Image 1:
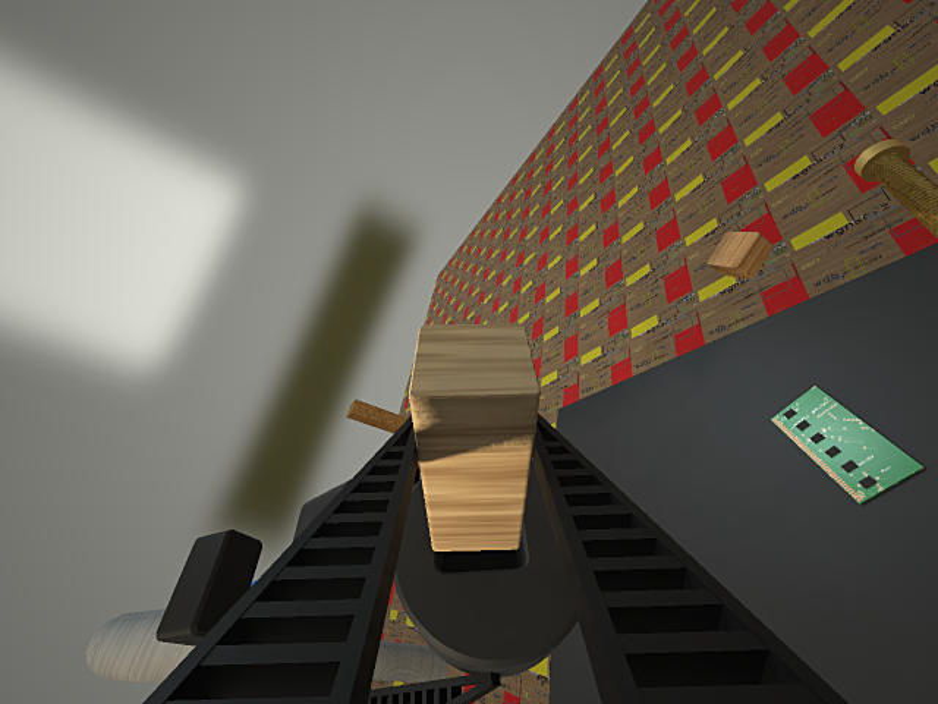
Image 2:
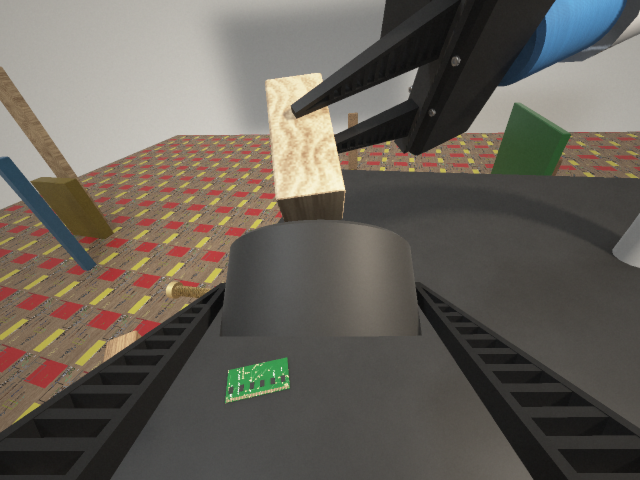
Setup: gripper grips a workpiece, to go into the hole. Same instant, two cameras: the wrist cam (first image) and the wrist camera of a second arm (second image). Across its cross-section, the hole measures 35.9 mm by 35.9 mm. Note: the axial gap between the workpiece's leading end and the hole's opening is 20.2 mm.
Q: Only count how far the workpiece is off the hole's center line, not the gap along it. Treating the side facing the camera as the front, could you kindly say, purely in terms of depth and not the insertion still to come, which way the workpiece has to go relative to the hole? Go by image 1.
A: Toward the back
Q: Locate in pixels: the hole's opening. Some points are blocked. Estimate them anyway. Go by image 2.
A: (308, 250)
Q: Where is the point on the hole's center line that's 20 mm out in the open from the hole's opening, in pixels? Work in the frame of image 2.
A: (308, 212)
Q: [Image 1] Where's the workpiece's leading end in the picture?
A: (475, 509)
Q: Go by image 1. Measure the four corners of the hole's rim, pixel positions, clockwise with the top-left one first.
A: (437, 485), (515, 480), (527, 566), (437, 572)
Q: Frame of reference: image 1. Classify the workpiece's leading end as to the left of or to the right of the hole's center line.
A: left
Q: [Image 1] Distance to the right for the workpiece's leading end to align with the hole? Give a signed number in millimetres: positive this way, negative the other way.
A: +2
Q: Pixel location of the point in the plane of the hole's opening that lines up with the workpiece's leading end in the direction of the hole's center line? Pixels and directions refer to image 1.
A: (475, 528)
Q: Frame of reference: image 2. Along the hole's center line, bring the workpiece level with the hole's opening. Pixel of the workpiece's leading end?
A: (312, 249)
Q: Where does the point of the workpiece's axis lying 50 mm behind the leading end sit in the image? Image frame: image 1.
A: (473, 420)
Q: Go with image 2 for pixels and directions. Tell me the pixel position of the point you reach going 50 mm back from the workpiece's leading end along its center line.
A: (301, 133)
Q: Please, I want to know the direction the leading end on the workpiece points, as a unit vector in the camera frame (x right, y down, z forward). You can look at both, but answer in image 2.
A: [0.14, 0.92, -0.36]
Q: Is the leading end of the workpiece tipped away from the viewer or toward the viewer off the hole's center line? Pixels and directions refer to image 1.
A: toward
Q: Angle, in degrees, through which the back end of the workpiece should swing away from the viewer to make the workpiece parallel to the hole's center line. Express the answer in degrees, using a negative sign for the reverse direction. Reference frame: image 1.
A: -8.0
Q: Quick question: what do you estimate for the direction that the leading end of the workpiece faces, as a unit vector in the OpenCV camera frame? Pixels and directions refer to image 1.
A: [0.02, 0.80, 0.60]
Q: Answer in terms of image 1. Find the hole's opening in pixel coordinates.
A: (479, 523)
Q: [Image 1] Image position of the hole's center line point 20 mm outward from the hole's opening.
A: (478, 503)
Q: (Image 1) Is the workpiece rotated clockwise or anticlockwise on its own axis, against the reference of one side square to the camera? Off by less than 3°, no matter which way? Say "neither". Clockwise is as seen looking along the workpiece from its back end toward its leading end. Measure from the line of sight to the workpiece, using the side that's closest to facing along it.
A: neither
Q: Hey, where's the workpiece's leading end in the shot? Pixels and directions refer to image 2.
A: (312, 211)
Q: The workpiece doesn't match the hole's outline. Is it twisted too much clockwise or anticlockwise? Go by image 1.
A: clockwise
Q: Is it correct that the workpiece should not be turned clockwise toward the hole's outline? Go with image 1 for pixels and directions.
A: Yes
